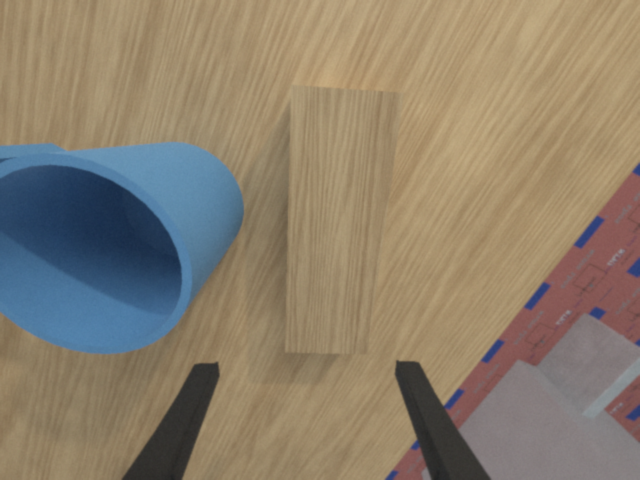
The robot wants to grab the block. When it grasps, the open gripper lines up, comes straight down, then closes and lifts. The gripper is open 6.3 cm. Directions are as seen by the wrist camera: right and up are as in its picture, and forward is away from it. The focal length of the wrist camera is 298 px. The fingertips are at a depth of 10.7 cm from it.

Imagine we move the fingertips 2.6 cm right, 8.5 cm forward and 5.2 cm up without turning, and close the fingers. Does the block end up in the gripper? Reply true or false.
false

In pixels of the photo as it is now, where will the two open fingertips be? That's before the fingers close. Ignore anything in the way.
(304, 230) and (402, 230)

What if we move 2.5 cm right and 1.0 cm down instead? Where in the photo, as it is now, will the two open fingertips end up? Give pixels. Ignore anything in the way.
(288, 396) and (462, 394)

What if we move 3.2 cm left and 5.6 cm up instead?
(129, 210) and (306, 212)
